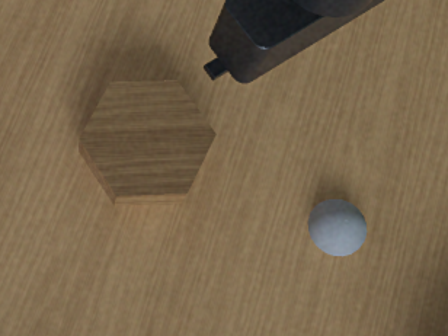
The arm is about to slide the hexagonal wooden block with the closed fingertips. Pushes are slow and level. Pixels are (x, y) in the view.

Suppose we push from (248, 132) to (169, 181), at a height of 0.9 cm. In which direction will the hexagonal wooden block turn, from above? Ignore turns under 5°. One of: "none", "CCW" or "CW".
CW
